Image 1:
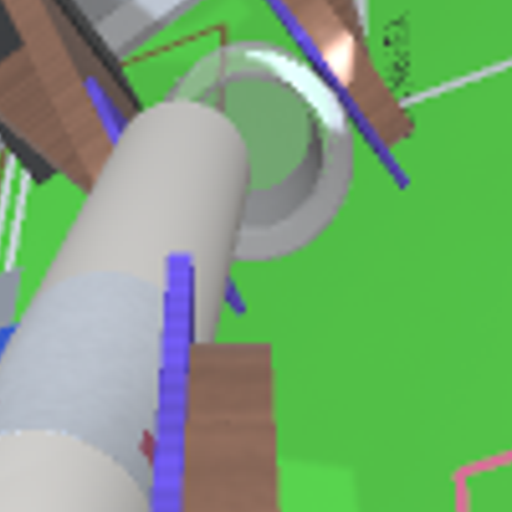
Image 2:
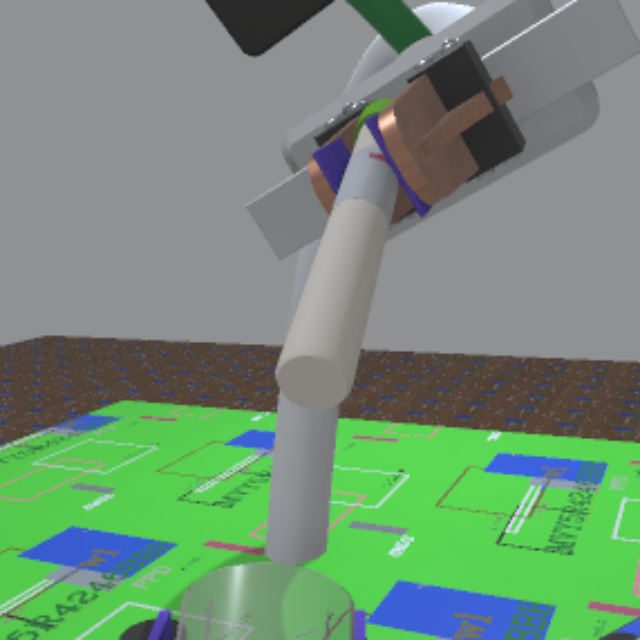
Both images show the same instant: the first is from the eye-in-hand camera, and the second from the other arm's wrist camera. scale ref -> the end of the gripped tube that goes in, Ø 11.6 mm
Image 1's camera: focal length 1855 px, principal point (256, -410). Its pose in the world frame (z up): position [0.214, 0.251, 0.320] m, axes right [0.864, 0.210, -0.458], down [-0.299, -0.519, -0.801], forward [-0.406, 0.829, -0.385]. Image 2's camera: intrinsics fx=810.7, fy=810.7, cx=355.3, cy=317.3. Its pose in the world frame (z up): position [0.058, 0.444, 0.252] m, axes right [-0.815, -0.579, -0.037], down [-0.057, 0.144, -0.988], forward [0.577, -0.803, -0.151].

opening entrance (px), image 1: (251, 154)
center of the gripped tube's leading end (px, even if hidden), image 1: (182, 168)
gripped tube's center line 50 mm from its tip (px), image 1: (97, 393)
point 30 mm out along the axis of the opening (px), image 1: (251, 179)
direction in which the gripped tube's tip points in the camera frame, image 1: [0.06, 0.06, 1.00]
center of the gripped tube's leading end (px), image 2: (312, 383)
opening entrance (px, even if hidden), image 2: (269, 606)
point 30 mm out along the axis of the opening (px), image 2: (285, 416)
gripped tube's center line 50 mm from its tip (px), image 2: (360, 217)
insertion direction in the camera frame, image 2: [0.00, 0.67, -0.74]
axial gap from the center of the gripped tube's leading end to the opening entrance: 32.7 mm
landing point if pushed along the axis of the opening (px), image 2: (301, 588)
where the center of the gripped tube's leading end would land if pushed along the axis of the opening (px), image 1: (193, 142)
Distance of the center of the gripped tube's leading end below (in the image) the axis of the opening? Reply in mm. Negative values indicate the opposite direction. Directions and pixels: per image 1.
-1.1
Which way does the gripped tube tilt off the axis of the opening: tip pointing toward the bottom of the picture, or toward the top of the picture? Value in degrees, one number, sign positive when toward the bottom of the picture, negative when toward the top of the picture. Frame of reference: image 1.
-10
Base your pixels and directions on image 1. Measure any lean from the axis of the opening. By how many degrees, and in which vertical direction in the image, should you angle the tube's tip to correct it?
10° down
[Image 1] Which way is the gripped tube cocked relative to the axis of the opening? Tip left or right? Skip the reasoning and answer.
right
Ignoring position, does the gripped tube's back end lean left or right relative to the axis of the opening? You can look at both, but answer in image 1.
left
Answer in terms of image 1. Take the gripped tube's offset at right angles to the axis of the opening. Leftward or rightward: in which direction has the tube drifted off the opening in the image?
Leftward
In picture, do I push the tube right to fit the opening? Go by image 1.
Yes
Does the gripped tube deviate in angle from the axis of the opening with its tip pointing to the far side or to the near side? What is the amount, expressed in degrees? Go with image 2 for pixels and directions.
near side, 5 degrees
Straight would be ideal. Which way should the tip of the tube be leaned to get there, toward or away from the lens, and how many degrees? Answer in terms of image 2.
Away from the lens, 5°
